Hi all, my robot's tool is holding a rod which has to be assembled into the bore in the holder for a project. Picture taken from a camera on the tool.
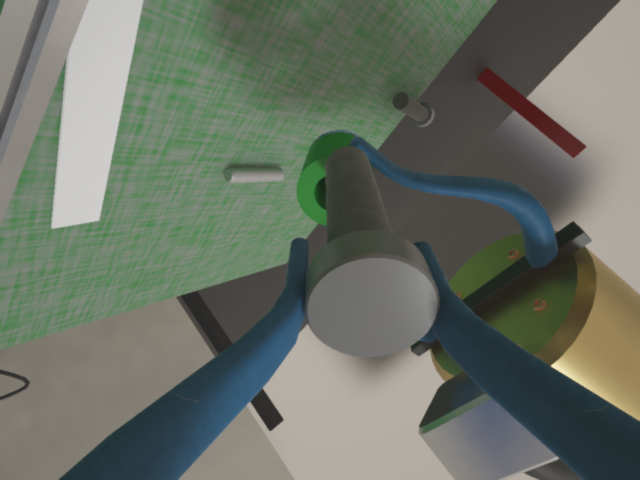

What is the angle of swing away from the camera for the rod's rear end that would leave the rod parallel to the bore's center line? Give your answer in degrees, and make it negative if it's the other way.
4
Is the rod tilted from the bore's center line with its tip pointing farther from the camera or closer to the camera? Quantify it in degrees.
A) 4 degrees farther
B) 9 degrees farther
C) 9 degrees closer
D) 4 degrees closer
A
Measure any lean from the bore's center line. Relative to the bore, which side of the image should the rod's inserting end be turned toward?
Right
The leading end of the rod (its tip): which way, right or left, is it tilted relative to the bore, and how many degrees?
Left, 5°
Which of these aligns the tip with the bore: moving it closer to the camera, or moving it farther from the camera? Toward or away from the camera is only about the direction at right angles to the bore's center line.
farther
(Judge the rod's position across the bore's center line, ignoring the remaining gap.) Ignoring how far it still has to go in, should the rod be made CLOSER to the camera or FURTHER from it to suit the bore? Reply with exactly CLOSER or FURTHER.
FURTHER
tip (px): (347, 167)
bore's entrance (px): (335, 194)
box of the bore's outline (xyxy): [314, 174, 356, 212]
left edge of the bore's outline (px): (314, 191)
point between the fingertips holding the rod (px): (359, 252)
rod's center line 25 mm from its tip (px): (352, 198)
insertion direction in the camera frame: [0.10, -0.55, 0.83]
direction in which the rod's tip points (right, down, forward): [0.01, -0.51, 0.86]
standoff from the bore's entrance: 3.0 mm
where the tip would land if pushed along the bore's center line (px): (347, 164)
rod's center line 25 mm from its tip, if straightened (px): (344, 202)
